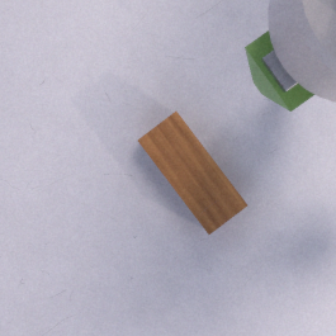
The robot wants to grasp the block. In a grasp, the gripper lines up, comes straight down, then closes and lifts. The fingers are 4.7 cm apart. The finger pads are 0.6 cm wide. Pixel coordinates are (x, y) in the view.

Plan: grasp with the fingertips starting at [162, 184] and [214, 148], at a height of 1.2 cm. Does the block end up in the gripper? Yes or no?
Yes
